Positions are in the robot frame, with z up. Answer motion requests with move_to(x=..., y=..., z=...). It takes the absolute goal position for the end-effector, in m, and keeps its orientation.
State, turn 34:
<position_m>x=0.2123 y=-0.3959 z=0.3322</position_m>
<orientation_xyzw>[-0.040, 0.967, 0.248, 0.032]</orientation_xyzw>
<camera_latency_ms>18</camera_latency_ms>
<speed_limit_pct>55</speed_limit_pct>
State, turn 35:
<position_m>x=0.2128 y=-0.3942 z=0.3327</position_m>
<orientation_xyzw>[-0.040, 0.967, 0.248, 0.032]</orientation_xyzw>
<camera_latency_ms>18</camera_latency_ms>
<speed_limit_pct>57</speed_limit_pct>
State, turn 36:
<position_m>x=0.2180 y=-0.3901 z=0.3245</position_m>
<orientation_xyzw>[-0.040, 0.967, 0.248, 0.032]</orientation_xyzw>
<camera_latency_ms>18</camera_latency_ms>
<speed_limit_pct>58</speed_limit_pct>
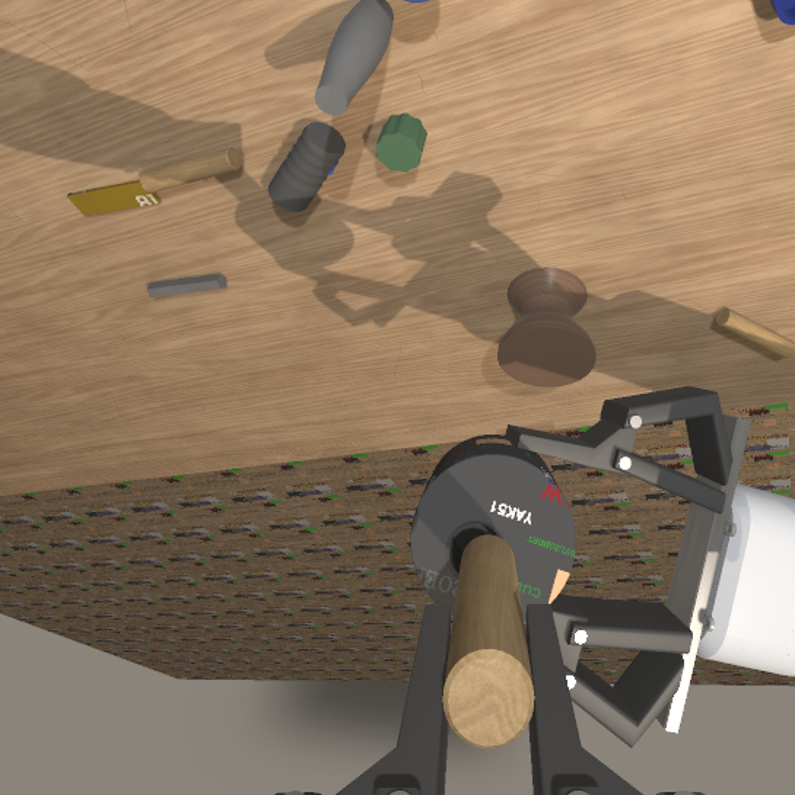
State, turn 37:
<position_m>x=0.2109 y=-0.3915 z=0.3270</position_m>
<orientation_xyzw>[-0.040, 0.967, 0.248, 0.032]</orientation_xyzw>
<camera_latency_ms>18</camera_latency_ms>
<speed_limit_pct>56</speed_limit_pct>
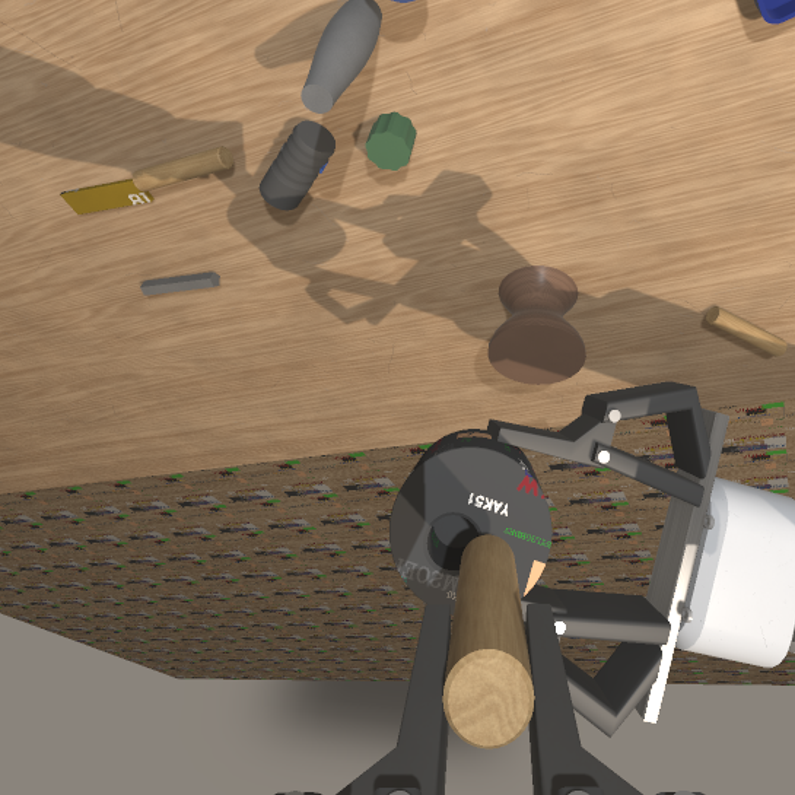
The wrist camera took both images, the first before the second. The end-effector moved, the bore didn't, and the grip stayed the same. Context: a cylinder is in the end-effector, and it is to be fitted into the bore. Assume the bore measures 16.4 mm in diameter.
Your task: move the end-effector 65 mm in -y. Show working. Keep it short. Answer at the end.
Now at x=0.2109 y=-0.3915 z=0.3270
Move by x=0.0000 y=-0.0650 z=0.0000
x: 0.2109 + 0.0000 = 0.2109
y: -0.3915 - 0.0650 = -0.4565
z: 0.3270 + 0.0000 = 0.3270
Answer: move_to(x=0.2109, y=-0.4565, z=0.3270)
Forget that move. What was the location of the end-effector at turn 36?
x=0.2180 y=-0.3901 z=0.3245
